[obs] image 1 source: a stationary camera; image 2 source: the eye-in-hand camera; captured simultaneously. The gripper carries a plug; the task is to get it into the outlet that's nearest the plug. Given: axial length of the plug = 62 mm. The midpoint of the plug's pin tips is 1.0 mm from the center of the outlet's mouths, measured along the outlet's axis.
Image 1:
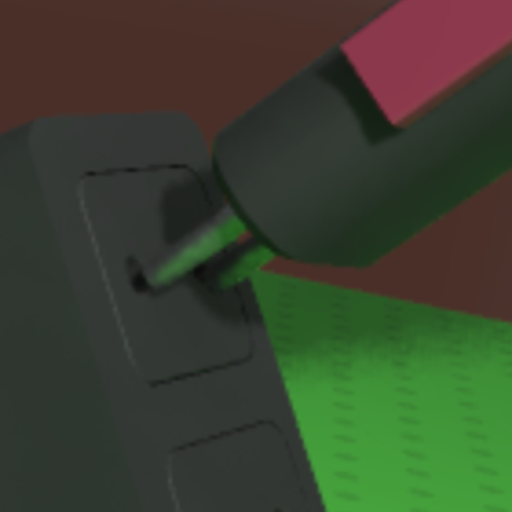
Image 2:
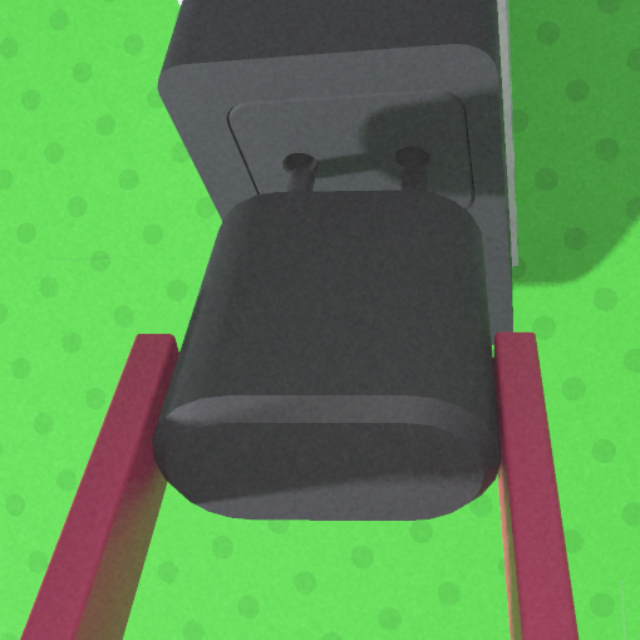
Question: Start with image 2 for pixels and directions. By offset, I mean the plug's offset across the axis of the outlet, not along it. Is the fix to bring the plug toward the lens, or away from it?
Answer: Toward the lens, 2 mm.
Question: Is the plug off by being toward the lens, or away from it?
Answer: Away from the lens, 2 mm.
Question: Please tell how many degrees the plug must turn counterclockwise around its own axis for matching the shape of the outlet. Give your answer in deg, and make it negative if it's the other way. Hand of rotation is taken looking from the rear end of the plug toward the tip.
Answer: 6
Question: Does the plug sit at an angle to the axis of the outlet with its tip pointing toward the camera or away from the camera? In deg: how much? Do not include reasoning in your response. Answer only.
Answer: away, 16 degrees
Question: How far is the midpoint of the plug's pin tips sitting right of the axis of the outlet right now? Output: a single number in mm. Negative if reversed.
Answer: 1
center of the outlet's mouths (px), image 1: [169, 269]
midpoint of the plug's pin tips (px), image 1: [180, 282]
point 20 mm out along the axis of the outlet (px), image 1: [292, 227]
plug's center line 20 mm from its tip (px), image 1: [290, 204]
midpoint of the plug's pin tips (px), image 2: [358, 175]
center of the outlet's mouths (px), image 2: [356, 162]
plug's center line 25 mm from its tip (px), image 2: [347, 268]
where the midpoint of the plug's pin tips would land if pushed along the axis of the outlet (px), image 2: [358, 171]
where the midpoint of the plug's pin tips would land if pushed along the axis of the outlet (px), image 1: [174, 284]
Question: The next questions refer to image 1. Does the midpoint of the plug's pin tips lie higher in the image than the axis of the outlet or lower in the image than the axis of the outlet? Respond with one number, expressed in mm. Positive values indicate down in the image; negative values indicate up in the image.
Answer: 2
